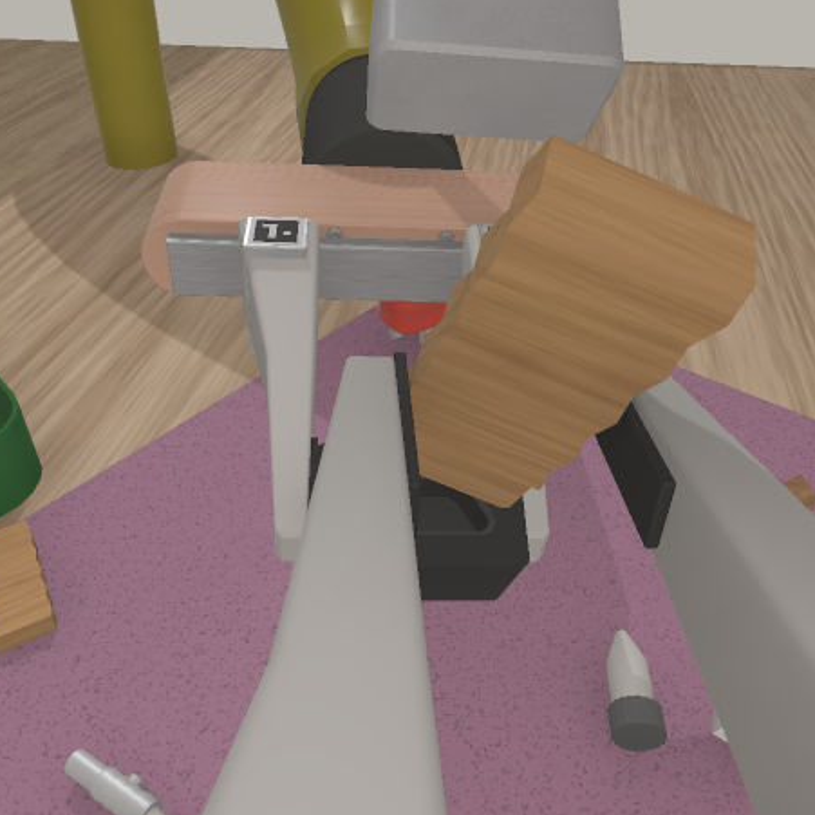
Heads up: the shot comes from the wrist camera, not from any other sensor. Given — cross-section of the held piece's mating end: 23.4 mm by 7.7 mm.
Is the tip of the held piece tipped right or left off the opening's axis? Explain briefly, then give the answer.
Tip at (444, 462)
50 mm back along its center line: (602, 268)
If it were straight, that would be at (511, 276)
The difference has a component of 86.7 px right
At about 9.71 px/mm, that's 86.7 / 9.71 = 8.9 mm
Its tail end leans asin(8.9 / 50) = 10° that way, so its tip points left
So: left
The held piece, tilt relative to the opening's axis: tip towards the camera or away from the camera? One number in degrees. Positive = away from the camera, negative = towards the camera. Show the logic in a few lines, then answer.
Tip at (444, 462)
50 mm back along its center line: (602, 268)
If it were straight, that would be at (511, 276)
The difference has a component of 42.4 px away from the camera
At about 7.52 px/mm, that's 42.4 / 7.52 = 5.6 mm
Its tail end leans asin(5.6 / 50) = 6° that way, so its tip points towards the camera
So: -6
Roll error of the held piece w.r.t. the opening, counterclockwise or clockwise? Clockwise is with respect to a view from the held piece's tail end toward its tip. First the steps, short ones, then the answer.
Across its tip, its midline runs from (381, 437) to (506, 488)
Matched to the opening, that would run from (378, 456) to (507, 469)
So it's rolled about 18° clockwise
So: clockwise
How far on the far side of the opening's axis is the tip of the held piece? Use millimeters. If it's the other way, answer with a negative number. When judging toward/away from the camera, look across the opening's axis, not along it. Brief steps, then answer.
Tip at (444, 462), opening at (420, 502)
Gap along the axis ≈ 26.5 mm
Pushed straight in, it lands at (425, 516)
Its miss has a component of 11.2 px towards the camera
Scale that way ≈ 5.03 px/mm
Offset = 11.2 / 5.03 = 2.2 mm
So: -2.2
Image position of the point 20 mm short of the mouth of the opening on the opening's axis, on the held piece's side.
(433, 462)
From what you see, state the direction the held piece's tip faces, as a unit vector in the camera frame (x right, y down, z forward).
[-0.27, 0.51, 0.81]
